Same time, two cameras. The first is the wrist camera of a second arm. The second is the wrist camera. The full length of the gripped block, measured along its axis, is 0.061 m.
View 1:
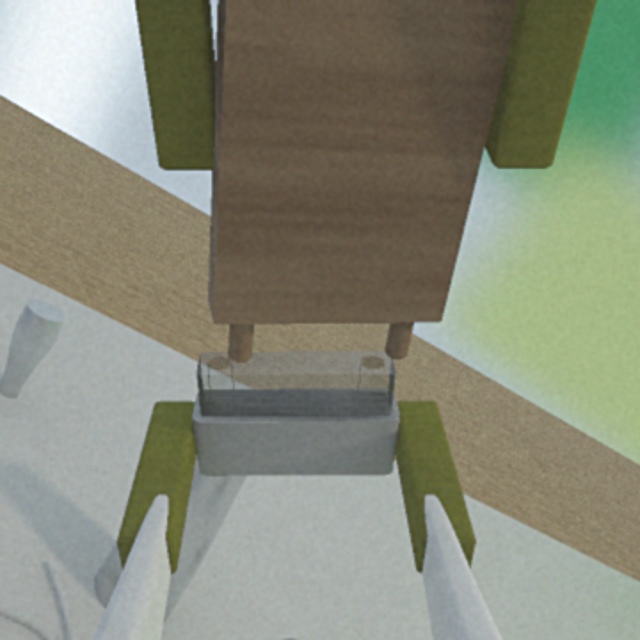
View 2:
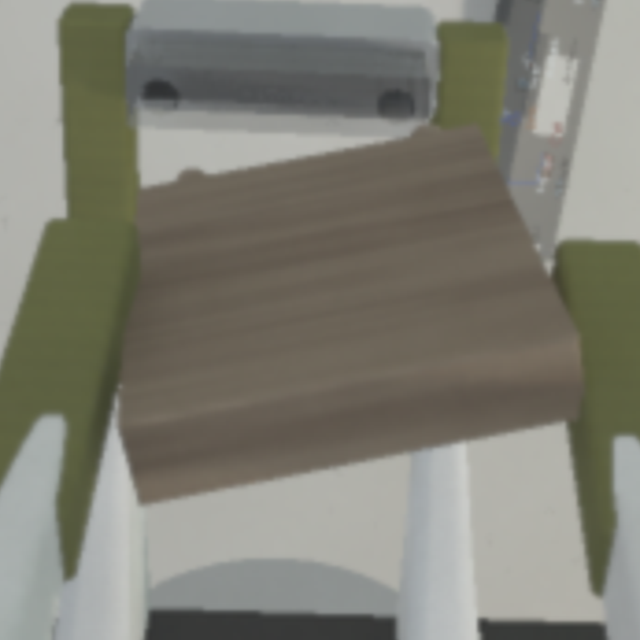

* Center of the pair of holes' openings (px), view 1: [296, 362]
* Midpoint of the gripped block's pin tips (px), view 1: [319, 357]
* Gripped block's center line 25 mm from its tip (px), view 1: [338, 223]
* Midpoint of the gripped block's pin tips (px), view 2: [309, 159]
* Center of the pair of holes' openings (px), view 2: [278, 102]
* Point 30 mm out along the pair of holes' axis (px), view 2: [263, 205]
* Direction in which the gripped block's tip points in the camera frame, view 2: [-0.12, -0.43, 0.90]
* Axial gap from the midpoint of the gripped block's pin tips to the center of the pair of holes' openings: 4.7 mm
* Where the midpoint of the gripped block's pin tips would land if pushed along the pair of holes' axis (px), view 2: [311, 144]
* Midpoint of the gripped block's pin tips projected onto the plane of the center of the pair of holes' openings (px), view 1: [319, 378]
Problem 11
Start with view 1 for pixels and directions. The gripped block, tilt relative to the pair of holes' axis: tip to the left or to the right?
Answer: Left
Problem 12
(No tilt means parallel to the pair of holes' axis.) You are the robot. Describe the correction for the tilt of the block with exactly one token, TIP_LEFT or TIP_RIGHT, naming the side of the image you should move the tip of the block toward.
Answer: TIP_RIGHT
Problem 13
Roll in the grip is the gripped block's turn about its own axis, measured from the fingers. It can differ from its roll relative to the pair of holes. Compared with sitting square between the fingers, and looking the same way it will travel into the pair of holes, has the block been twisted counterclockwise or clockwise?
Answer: counterclockwise
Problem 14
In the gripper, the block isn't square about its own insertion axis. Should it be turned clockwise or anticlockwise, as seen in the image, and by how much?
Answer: clockwise, 12°
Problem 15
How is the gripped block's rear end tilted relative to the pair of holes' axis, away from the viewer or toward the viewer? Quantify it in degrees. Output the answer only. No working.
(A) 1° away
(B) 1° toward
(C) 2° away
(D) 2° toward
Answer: C
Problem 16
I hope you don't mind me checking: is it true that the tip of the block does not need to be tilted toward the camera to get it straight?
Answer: Yes
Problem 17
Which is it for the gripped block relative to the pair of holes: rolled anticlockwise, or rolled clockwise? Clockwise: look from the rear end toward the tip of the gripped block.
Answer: Anticlockwise
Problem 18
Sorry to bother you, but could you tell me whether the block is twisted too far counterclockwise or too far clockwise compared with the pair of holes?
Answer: Counterclockwise
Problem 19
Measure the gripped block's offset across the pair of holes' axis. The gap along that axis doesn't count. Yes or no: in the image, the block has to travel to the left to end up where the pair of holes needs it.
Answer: Yes
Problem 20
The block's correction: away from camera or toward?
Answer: Away from the camera.
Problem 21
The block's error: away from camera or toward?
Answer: Toward the camera.
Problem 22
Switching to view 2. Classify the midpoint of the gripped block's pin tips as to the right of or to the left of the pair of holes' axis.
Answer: Right
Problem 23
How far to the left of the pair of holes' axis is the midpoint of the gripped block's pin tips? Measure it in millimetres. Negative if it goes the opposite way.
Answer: -4.7
